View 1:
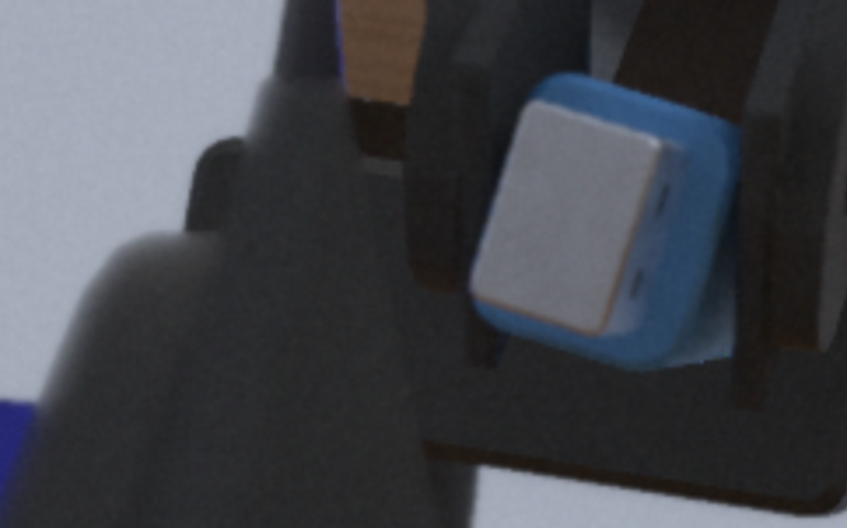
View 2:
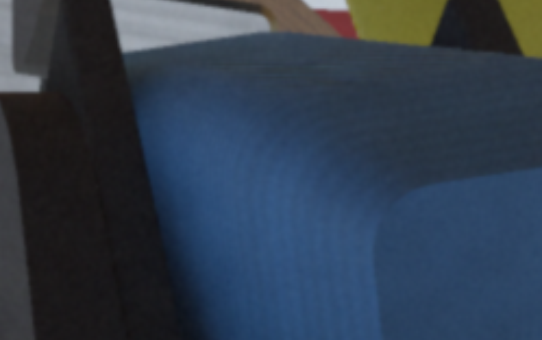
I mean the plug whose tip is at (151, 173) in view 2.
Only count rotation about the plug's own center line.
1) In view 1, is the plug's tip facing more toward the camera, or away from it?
toward

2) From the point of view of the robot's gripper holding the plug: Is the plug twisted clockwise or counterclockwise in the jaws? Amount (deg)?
counterclockwise, 8°

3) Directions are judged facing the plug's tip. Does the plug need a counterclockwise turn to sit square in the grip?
yes

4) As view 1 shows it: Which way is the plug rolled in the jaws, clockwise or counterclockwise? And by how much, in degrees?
clockwise, 8°

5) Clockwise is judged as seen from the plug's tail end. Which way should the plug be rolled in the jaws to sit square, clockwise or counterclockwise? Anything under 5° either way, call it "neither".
clockwise
